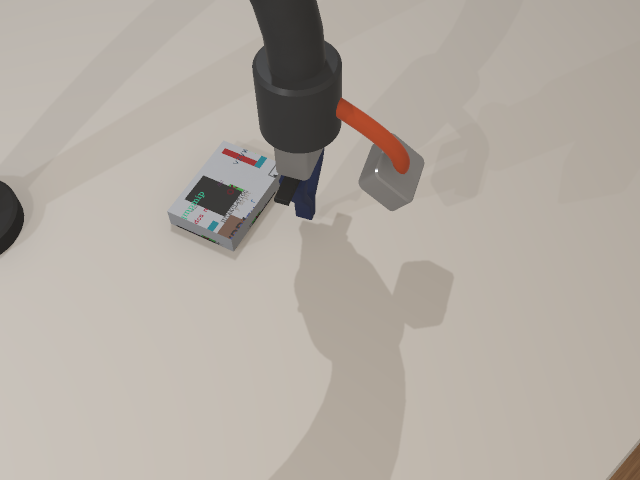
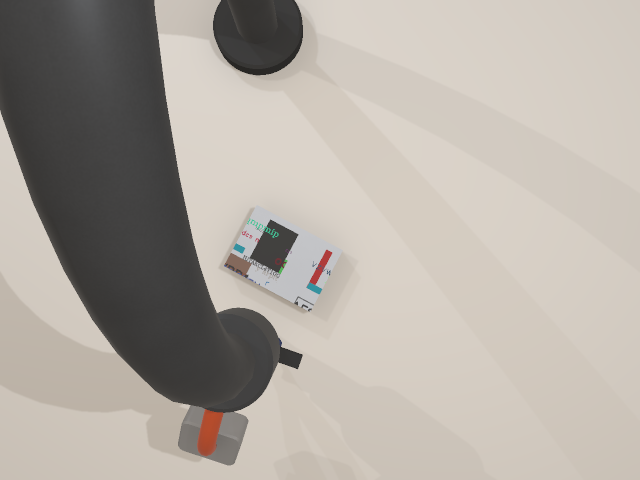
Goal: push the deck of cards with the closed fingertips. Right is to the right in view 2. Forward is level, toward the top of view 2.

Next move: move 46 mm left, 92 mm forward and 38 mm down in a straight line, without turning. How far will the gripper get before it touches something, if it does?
About 37 mm
